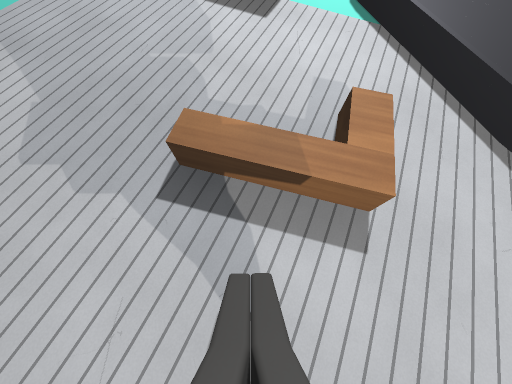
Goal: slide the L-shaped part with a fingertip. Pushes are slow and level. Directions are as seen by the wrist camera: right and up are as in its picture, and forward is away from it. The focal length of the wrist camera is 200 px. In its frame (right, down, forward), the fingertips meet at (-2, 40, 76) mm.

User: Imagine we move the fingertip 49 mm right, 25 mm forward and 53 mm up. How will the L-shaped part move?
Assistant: It slides, and turns counterclockwise by about 25° (seen from above).

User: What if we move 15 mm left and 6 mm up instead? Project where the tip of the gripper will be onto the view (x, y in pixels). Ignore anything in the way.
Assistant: (210, 280)

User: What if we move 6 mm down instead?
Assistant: (250, 313)

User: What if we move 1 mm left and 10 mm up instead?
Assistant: (248, 269)

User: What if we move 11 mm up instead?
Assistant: (250, 268)
